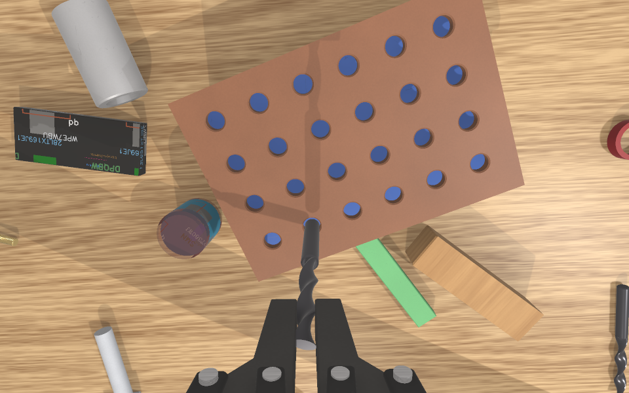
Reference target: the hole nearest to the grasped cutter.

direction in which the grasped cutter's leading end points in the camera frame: [0.02, -0.32, 0.95]
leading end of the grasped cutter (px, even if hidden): (312, 225)
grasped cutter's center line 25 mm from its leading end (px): (310, 245)
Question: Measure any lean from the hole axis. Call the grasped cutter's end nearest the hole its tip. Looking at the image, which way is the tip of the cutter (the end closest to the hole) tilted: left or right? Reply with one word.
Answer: right
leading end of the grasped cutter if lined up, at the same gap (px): (312, 231)
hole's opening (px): (311, 226)
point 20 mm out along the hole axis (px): (312, 241)
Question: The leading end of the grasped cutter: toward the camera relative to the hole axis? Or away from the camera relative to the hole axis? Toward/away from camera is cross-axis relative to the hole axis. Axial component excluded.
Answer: toward
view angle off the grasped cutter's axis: 23°
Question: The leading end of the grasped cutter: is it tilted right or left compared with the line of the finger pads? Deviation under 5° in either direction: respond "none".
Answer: none
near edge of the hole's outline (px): (311, 218)
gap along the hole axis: 7 mm
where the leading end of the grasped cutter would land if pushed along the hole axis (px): (312, 220)
